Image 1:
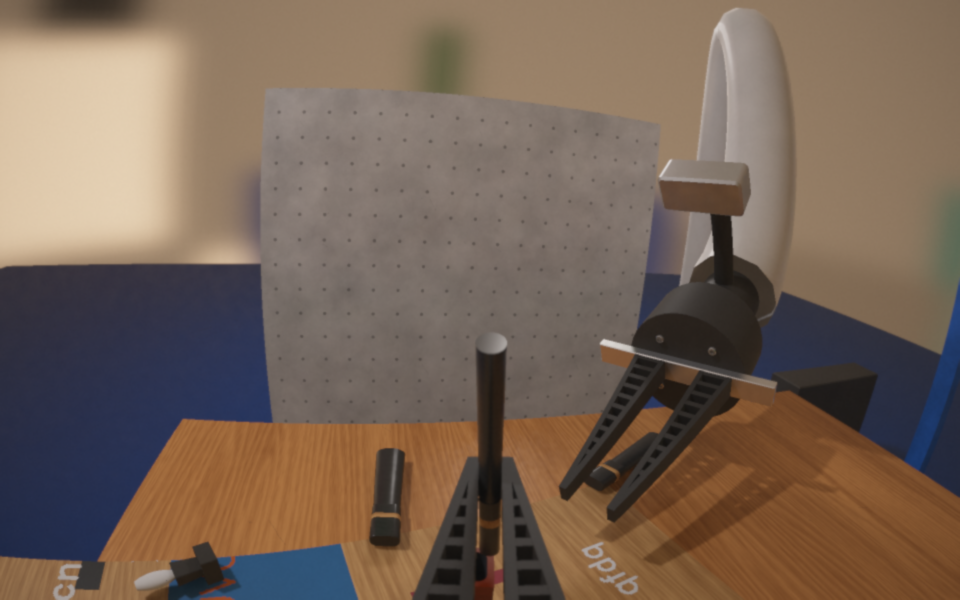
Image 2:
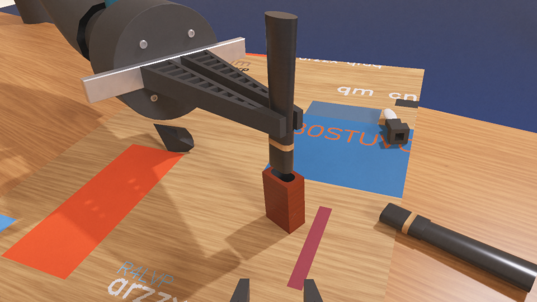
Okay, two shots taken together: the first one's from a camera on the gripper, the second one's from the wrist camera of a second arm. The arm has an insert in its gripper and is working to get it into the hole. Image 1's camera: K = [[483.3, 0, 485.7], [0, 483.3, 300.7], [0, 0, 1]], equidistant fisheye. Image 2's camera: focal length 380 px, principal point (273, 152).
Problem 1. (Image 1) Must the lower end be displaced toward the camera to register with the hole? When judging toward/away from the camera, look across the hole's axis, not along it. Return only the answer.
Yes
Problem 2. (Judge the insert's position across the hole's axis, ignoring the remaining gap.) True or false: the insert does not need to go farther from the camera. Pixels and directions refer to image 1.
True
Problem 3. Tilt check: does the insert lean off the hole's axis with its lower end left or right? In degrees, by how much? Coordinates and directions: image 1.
4 deg right
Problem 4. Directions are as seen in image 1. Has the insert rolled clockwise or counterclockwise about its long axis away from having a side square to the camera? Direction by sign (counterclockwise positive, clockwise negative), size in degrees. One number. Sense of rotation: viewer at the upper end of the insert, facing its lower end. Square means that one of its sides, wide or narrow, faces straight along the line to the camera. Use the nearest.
0
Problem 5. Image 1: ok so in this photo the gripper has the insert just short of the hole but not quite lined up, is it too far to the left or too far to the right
too far to the right
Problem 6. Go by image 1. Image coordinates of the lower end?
(489, 542)
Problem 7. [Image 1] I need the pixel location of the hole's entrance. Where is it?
(476, 566)
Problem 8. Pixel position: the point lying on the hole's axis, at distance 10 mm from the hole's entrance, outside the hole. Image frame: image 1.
(478, 547)
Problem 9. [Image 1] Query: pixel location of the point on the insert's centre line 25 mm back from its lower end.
(490, 490)
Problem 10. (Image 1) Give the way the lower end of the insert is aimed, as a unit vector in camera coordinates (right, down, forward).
[0.00, 0.97, 0.26]
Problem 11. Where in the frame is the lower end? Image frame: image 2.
(281, 167)
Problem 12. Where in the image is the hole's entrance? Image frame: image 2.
(282, 174)
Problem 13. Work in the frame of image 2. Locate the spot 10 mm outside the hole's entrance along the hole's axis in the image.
(282, 160)
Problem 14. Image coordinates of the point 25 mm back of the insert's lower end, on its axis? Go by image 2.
(281, 125)
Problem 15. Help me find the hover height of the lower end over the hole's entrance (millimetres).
9
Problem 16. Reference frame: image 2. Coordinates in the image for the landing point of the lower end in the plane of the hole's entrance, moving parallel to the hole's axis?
(281, 180)
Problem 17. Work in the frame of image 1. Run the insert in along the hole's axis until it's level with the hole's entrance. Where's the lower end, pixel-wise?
(487, 560)
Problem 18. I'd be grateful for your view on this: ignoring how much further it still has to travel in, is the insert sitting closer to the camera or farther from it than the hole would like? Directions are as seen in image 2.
closer
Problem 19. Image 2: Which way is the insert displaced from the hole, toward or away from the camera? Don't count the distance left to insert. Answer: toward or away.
toward
